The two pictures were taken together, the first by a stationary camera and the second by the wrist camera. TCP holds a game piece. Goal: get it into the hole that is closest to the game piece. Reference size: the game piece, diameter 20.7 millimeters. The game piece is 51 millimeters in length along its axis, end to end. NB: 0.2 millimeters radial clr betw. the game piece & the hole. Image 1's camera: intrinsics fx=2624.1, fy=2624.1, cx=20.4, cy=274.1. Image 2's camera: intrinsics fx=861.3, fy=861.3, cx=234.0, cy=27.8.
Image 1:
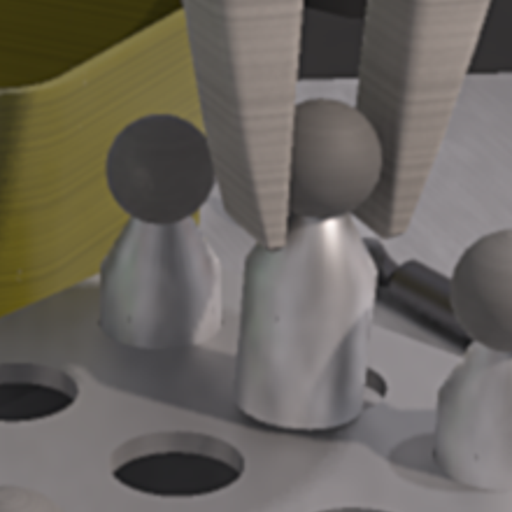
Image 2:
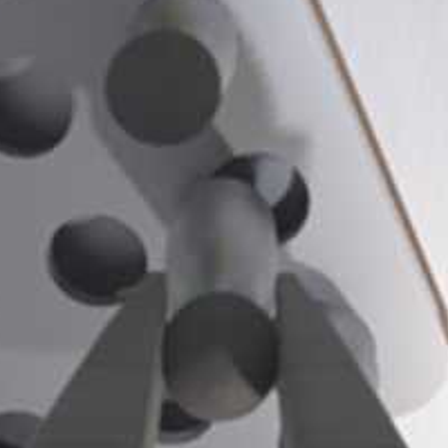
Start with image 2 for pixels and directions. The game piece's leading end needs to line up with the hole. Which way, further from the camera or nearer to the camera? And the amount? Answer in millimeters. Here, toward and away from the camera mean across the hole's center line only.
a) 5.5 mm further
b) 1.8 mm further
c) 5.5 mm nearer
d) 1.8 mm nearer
c
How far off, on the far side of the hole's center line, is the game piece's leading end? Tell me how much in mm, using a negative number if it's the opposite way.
5.5
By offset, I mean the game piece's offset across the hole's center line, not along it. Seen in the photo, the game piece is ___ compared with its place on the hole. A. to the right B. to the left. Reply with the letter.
B
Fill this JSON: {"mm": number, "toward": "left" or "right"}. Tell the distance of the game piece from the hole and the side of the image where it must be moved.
{"mm": 6.4, "toward": "right"}
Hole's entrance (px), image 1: [322, 386]
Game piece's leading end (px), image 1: [297, 402]
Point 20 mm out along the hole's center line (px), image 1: [325, 274]
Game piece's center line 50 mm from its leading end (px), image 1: [325, 109]
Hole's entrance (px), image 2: [257, 202]
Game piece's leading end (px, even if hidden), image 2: [222, 225]
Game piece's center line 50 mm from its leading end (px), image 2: [219, 389]
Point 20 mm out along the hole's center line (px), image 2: [253, 251]
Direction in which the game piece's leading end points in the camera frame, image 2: [-0.01, -0.25, 0.97]
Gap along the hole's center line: 0.8 mm
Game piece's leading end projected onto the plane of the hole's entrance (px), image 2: [222, 223]
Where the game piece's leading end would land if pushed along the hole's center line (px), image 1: [297, 406]
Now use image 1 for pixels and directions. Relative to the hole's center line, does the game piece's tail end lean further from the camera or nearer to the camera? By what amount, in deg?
Further, 2°
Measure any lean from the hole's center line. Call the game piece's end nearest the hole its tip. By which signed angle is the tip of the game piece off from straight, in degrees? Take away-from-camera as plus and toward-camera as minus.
-2°
